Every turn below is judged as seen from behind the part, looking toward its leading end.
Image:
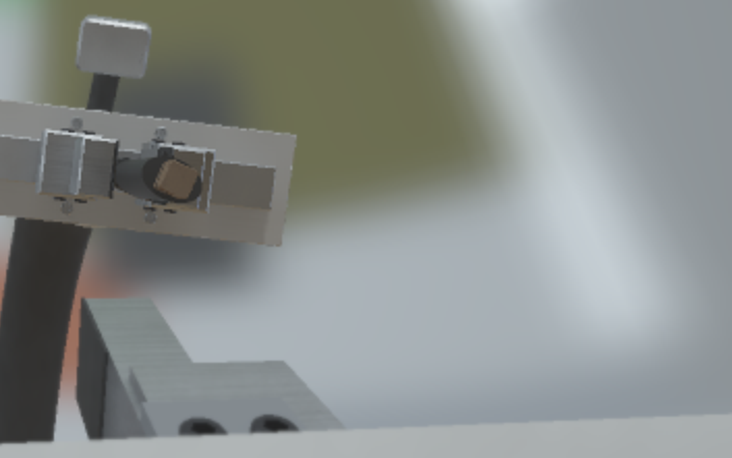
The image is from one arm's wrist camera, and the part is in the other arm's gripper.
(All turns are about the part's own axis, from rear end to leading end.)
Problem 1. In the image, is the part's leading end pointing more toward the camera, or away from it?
toward

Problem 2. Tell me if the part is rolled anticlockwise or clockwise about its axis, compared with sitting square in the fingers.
anticlockwise

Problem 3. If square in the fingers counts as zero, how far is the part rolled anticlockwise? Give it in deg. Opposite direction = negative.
17
